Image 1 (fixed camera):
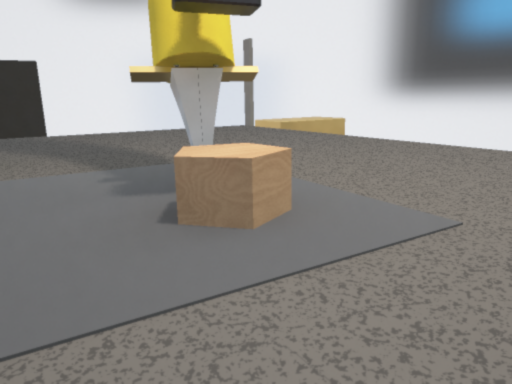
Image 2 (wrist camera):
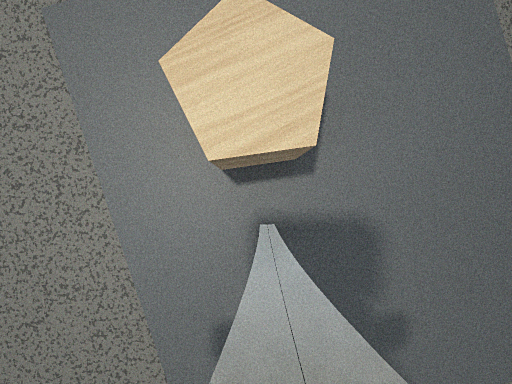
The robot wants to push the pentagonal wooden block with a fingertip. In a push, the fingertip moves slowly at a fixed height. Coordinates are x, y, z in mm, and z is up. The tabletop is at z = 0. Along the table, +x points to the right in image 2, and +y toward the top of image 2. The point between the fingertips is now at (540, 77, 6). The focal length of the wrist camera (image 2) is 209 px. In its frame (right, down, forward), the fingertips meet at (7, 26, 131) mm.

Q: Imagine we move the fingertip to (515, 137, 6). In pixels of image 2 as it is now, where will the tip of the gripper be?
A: (227, 136)

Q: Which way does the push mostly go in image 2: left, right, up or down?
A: up

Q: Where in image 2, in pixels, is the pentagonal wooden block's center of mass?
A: (251, 99)

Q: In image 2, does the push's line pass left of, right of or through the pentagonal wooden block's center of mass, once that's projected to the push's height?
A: Left of it

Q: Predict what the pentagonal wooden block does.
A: It slides, and turns clockwise by about 20° (seen from above).
